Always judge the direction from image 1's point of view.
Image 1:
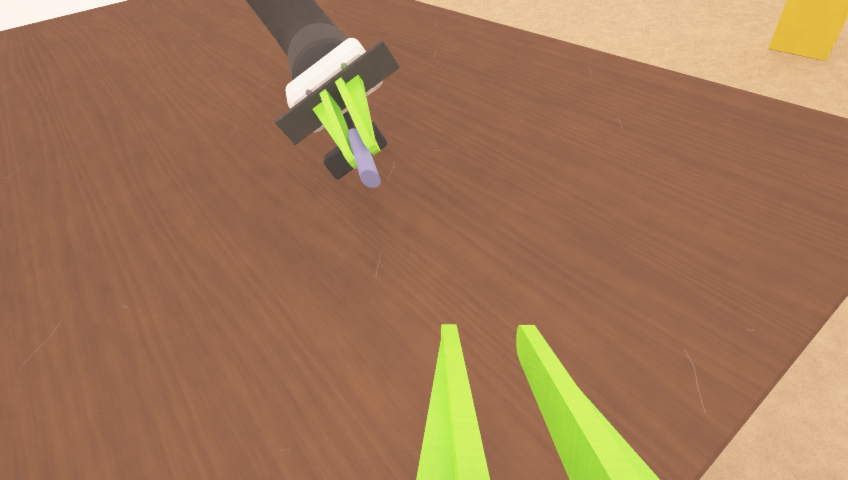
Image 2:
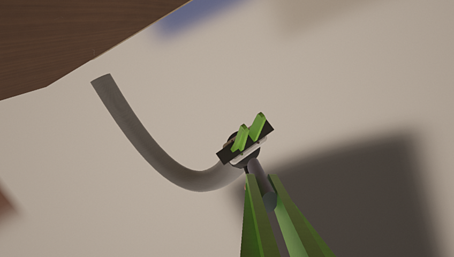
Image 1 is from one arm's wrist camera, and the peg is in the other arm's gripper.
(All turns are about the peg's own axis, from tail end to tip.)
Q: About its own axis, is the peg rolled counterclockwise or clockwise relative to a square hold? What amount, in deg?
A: counterclockwise, 13°
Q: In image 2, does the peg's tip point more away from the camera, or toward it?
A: away
